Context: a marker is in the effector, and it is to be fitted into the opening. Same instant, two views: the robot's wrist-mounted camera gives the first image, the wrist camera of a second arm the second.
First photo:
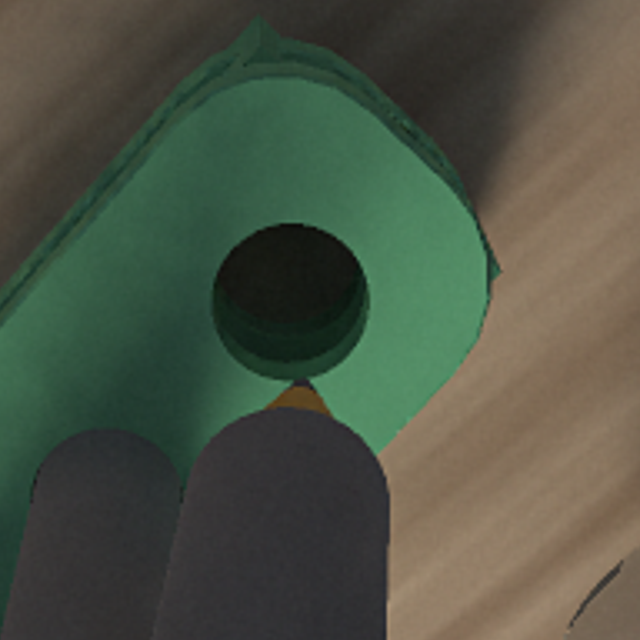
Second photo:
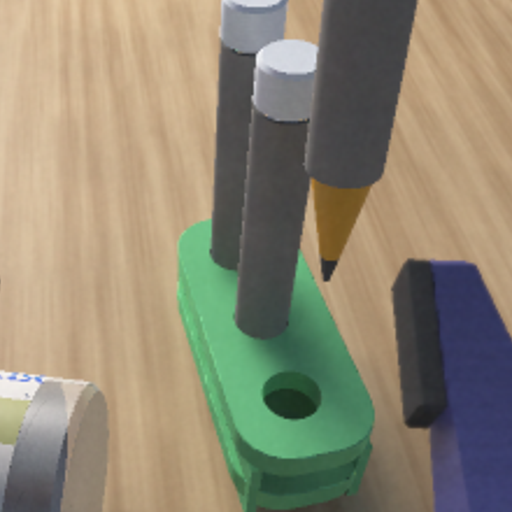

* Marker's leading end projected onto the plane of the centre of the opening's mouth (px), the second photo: [301, 400]
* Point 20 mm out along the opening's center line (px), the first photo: [295, 351]
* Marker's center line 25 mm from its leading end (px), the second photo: [341, 182]

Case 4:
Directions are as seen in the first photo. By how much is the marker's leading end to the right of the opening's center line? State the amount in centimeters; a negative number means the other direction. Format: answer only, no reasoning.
0.00

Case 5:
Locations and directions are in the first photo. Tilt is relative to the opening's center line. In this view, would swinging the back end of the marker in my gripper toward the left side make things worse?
Yes

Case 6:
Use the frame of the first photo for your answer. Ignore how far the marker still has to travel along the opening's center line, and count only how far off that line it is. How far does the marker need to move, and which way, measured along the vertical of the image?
2.8 mm toward the bottom

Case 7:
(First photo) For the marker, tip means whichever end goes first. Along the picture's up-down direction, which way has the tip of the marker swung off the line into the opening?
Upward

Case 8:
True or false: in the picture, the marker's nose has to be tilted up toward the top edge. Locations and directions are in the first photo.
False
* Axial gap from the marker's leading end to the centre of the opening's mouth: 4.45 cm
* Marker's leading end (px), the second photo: [326, 279]
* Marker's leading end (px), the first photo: [302, 386]
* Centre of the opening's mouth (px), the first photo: [290, 303]
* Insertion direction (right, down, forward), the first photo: [0.00, -0.41, 0.91]
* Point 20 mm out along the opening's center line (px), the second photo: [300, 346]
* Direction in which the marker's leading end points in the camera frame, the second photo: [0.01, 0.71, 0.70]
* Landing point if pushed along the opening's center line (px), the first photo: [290, 274]
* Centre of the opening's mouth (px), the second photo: [291, 394]
